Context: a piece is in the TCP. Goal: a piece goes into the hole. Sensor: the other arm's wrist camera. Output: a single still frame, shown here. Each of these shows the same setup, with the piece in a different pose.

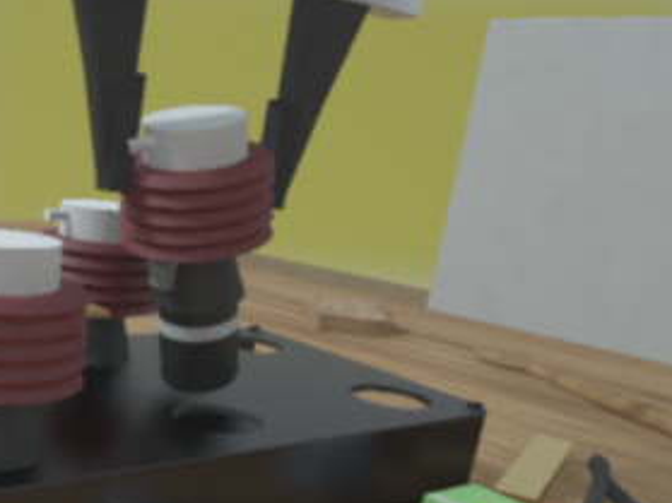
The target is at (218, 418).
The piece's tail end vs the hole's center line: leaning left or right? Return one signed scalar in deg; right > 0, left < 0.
-7
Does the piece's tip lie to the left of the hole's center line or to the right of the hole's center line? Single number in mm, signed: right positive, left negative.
-7.6
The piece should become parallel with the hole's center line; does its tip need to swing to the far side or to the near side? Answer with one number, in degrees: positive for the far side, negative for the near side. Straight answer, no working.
-13
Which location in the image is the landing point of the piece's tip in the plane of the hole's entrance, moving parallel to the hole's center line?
(197, 388)
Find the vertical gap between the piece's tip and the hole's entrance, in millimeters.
4.4 mm

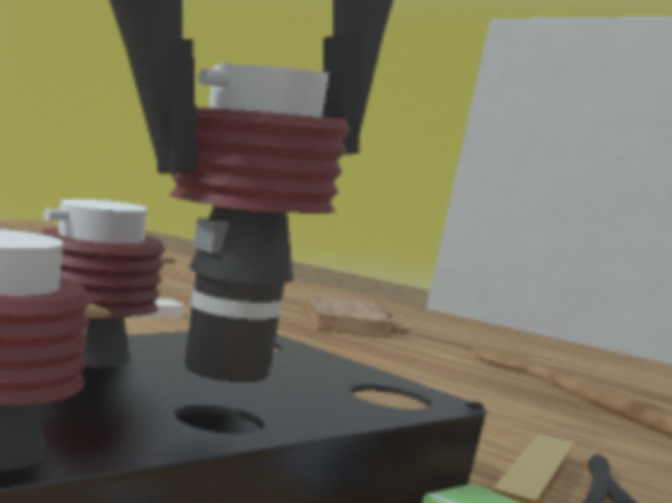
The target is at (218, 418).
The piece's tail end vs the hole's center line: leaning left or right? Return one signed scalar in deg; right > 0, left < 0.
0
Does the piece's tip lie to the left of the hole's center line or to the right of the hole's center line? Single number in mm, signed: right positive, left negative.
0.2
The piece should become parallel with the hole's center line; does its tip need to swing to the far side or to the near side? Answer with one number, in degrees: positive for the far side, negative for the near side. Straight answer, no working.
0
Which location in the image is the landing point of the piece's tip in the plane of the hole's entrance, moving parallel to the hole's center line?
(219, 418)
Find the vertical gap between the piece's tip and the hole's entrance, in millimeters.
14.3 mm

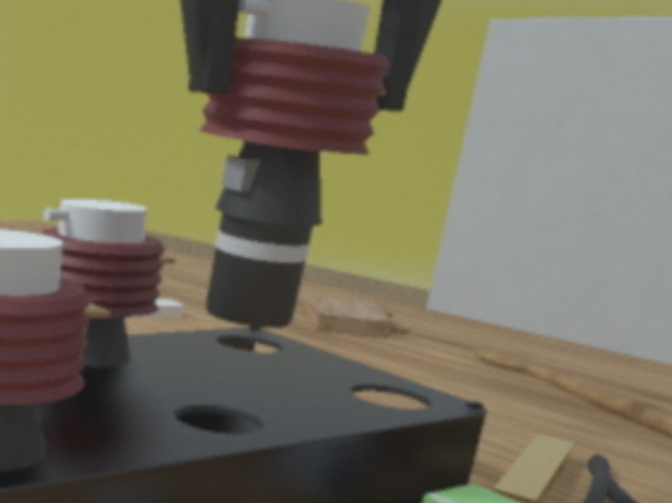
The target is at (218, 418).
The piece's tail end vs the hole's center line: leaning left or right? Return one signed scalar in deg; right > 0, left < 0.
3
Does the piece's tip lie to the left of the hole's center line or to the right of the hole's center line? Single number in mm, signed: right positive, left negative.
3.9
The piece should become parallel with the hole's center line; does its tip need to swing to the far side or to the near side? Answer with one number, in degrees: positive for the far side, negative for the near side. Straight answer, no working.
-2
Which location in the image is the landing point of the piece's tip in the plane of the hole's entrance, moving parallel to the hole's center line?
(232, 419)
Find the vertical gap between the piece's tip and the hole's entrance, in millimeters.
30.2 mm

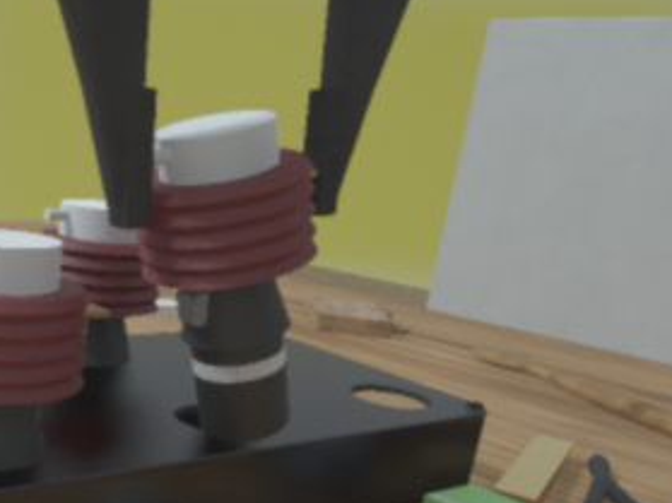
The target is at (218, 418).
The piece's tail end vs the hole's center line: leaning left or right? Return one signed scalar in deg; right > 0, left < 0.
-13
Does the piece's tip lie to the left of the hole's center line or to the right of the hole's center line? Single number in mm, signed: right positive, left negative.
7.3
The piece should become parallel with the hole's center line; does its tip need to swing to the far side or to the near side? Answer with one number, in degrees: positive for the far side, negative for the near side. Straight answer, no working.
-10
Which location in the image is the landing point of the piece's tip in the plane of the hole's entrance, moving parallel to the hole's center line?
(243, 434)
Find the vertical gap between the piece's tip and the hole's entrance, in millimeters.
3.7 mm
